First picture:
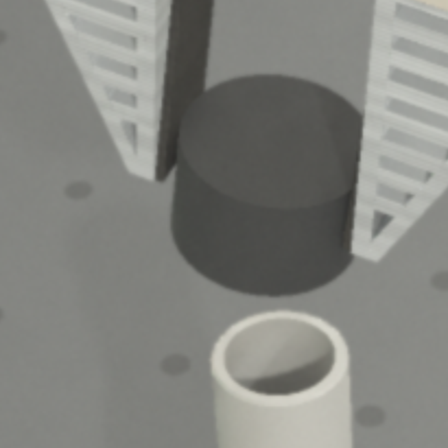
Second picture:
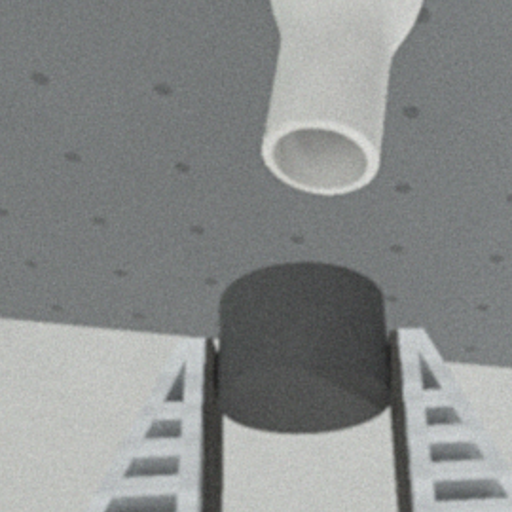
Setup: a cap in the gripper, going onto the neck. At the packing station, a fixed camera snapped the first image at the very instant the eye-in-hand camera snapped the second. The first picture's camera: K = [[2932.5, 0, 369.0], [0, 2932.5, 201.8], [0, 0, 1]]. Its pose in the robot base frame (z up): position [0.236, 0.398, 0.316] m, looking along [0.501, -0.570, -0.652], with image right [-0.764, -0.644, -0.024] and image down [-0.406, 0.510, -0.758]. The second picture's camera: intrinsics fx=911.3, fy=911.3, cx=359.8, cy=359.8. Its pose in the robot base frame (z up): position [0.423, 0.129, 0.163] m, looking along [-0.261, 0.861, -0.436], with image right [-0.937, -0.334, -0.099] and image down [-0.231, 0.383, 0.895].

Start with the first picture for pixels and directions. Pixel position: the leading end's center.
[265, 229]
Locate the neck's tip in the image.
[279, 356]
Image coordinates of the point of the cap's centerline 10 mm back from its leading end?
[273, 163]
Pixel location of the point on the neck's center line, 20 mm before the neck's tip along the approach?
[271, 223]
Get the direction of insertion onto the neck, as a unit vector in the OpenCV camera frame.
[0.02, 0.76, 0.65]
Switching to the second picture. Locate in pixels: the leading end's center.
[302, 304]
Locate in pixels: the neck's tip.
[320, 159]
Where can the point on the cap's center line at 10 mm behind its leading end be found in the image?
[304, 377]
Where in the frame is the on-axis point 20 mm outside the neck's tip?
[301, 289]
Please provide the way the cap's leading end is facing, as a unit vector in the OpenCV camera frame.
[-0.06, -0.90, 0.43]
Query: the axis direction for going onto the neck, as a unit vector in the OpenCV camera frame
[0.10, -0.89, 0.44]
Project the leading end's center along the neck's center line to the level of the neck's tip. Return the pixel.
[321, 170]
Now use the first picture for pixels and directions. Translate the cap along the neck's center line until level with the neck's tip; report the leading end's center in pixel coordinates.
[273, 368]
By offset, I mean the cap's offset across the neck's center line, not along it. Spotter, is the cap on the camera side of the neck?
Yes
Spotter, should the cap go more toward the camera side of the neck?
No
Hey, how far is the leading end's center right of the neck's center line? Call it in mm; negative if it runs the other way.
-0.7
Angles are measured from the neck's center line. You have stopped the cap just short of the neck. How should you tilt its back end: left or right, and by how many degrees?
Left, 8°
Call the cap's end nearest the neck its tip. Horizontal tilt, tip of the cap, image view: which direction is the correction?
Right
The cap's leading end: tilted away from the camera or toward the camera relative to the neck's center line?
away
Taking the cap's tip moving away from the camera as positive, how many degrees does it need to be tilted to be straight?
-4°
